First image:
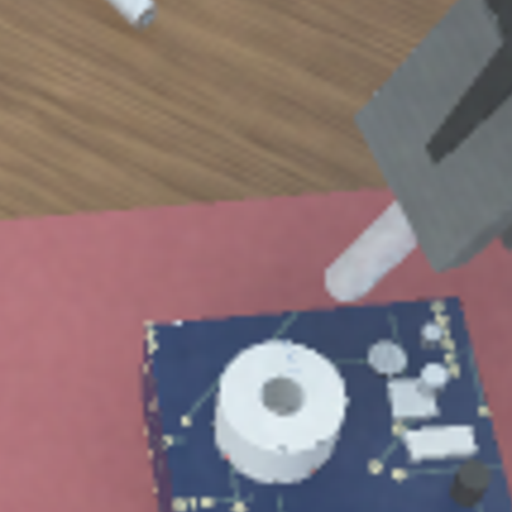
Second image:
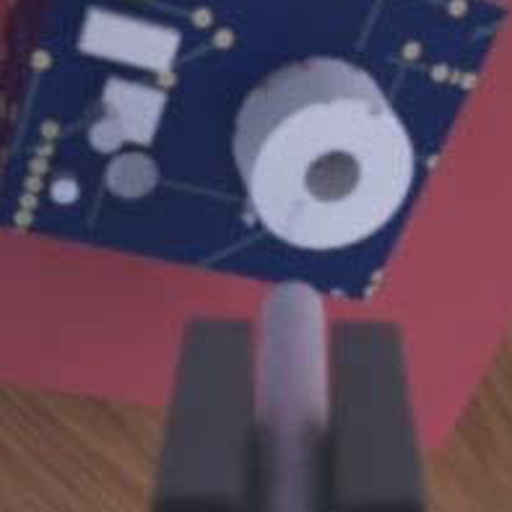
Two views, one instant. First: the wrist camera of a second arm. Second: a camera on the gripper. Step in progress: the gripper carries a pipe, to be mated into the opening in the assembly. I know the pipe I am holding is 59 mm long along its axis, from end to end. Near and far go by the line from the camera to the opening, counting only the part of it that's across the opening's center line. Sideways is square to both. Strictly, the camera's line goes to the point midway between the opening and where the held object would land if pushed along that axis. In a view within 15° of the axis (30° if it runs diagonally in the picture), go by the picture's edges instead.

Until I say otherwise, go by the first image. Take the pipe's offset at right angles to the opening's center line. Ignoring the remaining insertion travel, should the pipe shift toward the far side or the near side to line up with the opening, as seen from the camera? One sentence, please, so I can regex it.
It should shift toward the near side.

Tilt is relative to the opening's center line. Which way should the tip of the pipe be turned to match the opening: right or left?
Right

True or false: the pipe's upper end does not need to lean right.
true

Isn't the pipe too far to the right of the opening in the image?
Yes
